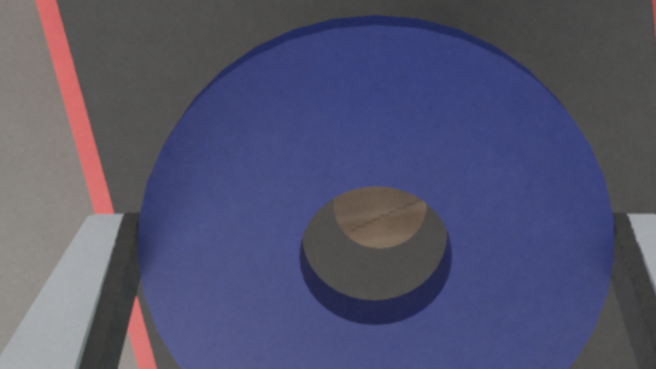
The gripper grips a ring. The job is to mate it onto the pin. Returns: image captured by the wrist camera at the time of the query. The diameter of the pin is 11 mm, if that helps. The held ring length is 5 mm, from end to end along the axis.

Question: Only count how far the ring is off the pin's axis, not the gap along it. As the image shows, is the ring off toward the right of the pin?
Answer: No
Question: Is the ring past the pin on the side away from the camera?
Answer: Yes
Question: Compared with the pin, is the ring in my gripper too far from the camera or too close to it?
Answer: It's too far from the camera.
